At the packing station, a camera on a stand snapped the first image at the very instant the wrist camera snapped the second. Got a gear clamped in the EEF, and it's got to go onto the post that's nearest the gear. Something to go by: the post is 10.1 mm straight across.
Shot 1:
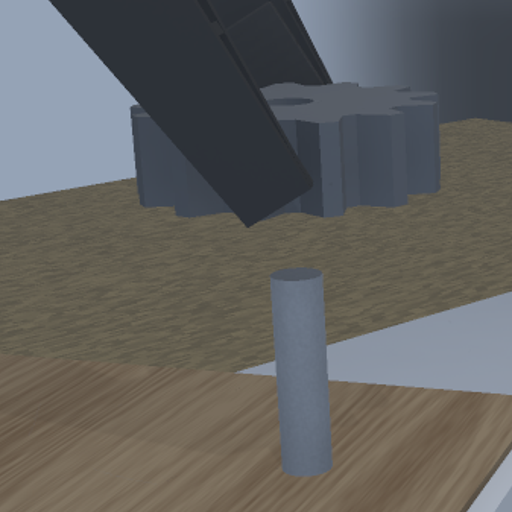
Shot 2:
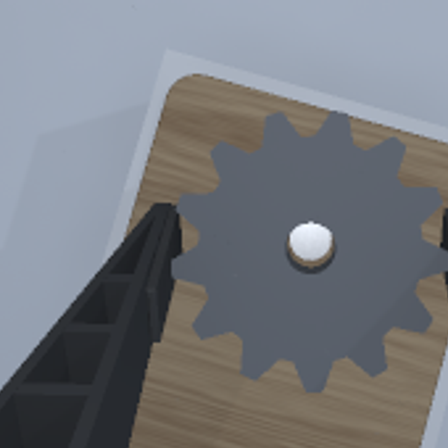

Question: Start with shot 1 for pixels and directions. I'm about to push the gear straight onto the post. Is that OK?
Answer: Yes. It's lined up and straight, so guide it straight on.
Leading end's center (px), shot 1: (291, 187)
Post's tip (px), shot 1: (296, 274)
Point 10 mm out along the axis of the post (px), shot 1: (293, 223)
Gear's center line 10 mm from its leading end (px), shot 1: (288, 135)
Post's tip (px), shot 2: (310, 239)
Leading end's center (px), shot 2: (310, 243)
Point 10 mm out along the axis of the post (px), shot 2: (310, 241)
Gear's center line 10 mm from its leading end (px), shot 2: (310, 246)
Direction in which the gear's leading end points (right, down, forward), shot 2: [0.00, 0.08, 1.00]
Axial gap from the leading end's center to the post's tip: 16.9 mm
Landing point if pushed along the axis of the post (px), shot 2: (310, 239)
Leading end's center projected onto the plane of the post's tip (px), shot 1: (296, 274)
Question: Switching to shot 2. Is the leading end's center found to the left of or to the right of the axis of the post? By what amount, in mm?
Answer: 0.0 mm
